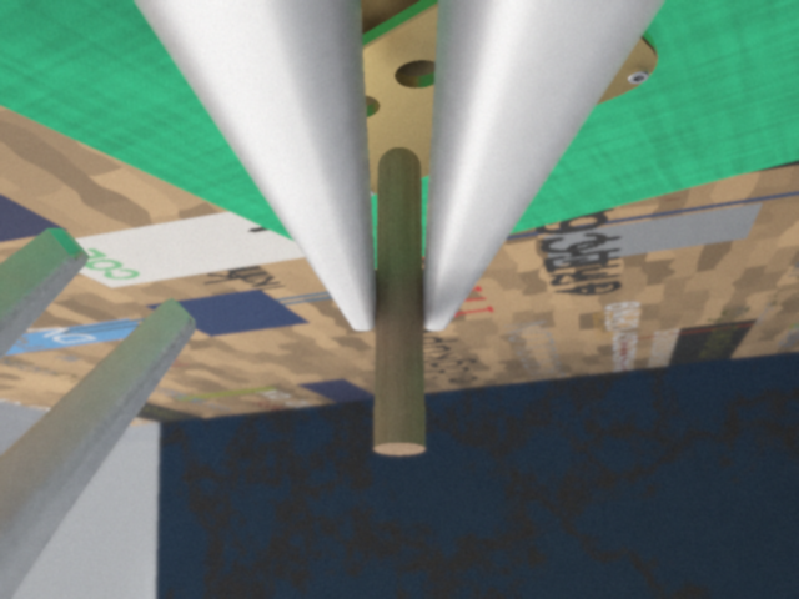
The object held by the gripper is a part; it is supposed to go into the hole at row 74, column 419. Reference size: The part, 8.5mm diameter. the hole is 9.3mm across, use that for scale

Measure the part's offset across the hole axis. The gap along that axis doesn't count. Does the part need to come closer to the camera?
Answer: Yes.

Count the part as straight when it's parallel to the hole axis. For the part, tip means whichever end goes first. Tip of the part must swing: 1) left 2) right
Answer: 1

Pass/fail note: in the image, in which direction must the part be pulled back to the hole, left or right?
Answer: Right

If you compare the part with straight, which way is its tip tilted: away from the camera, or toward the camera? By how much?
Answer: Away from the camera, 7.7 degrees
